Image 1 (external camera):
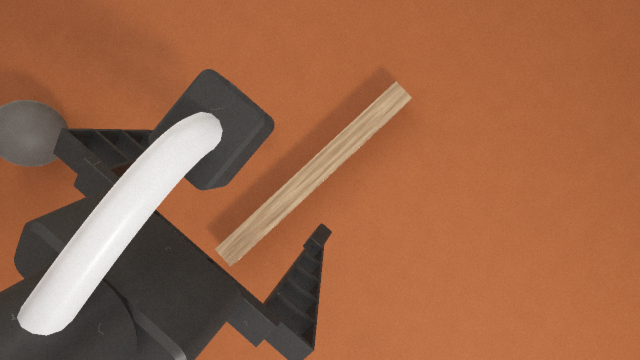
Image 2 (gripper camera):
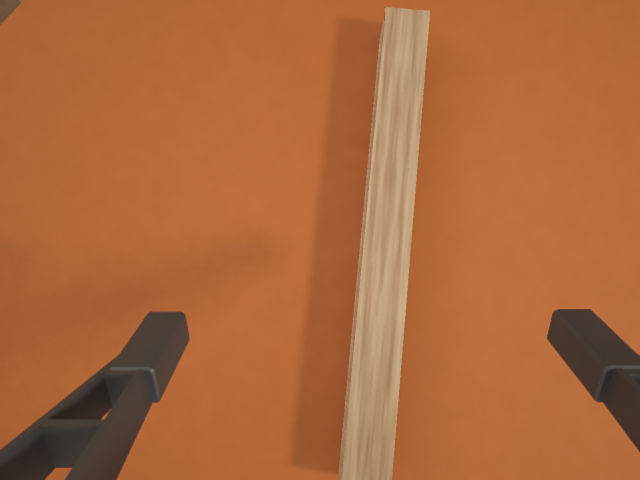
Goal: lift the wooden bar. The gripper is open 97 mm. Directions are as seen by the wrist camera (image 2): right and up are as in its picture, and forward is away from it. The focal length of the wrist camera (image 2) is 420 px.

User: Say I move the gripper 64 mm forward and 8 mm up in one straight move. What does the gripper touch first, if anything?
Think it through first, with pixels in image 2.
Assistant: Path of the gripper's tip: (366, 325) to (350, 275)
Height above the table: 102 mm to 39 mm
Nothing is in the way.
Answer: Nothing

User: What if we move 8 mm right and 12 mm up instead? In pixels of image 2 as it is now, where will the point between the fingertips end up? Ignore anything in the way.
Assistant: (396, 280)

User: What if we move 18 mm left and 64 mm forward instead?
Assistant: (306, 294)

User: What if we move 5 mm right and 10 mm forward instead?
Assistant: (379, 318)

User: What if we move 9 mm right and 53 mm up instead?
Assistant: (398, 130)

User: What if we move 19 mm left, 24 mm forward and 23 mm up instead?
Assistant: (300, 239)

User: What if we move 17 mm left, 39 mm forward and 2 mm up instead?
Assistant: (308, 299)

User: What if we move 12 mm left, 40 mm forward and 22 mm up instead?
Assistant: (321, 242)
